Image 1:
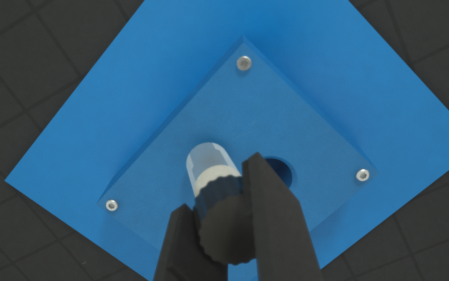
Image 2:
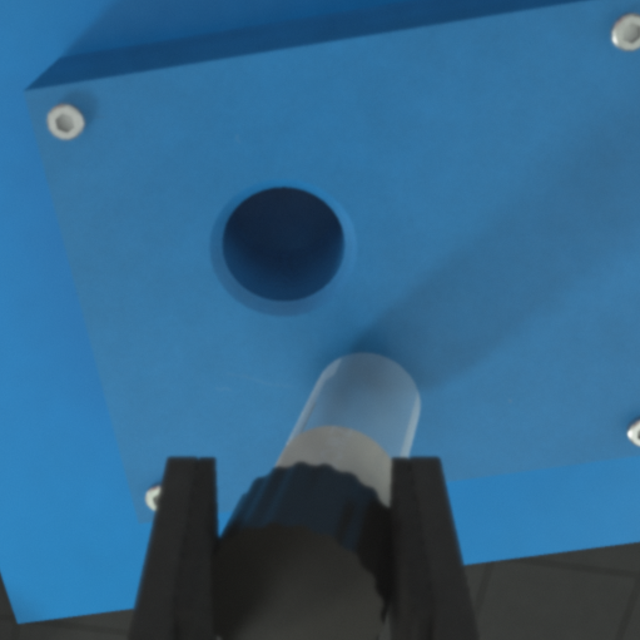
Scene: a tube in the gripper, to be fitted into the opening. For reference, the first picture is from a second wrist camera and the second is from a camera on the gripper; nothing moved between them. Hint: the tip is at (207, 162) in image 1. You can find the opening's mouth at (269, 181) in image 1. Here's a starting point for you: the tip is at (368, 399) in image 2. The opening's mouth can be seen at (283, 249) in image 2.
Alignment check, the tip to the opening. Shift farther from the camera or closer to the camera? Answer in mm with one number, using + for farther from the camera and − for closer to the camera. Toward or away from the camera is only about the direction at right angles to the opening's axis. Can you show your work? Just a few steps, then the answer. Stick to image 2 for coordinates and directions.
Image 2: tip at (368, 399), opening at (283, 249)
Image 1: tip at (207, 162), opening at (269, 181)
Let g be the gap along the axis, d the offset away from image 2's camera, and s the offset to the right in image 2
s ≈ 12.4 mm
In image 2 it looks 24.7 mm out along the axis: 0.37 g + 0.93 d - 0.09 s = 24.7
In image 1 it looks -11.9 mm out along the axis: 0.47 g - 0.76 d + 0.45 s = -11.9
Solving: g = 4.7 mm, d = 25.9 mm
Answer: -25.9

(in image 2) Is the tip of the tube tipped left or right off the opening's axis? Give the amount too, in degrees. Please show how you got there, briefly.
Tip at (368, 399)
50 mm back along its center line: (303, 571)
If it were straight, that would be at (394, 600)
The difference has a component of 88.7 px left
At about 8.08 px/mm, that's 88.7 / 8.08 = 11.0 mm
Its rear end leans asin(11.0 / 50) = 13° that way, so its tip points right
Answer: 13° right

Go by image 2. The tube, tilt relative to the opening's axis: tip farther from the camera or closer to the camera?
Farther

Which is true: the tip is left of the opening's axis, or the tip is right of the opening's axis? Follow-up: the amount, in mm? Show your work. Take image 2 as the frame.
Tip at (368, 399), opening at (283, 249)
Gap along the axis ≈ 4.6 mm
Pushed straight in, it lands at (366, 385)
Its miss has a component of 74.1 px right
Scale that way ≈ 5.96 px/mm
Offset = 74.1 / 5.96 = 12.4 mm
Answer: 12.4 mm right

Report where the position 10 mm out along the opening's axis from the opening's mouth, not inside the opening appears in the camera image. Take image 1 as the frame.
(271, 192)

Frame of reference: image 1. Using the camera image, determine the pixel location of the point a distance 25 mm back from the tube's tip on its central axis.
(218, 185)

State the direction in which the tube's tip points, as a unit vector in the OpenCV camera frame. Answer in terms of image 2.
[0.22, -0.32, 0.92]

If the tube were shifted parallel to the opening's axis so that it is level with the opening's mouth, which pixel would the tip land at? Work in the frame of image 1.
(208, 157)

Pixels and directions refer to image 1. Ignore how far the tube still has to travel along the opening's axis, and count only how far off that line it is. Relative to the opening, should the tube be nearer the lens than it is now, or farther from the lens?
Farther

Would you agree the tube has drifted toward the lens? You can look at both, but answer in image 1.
Yes
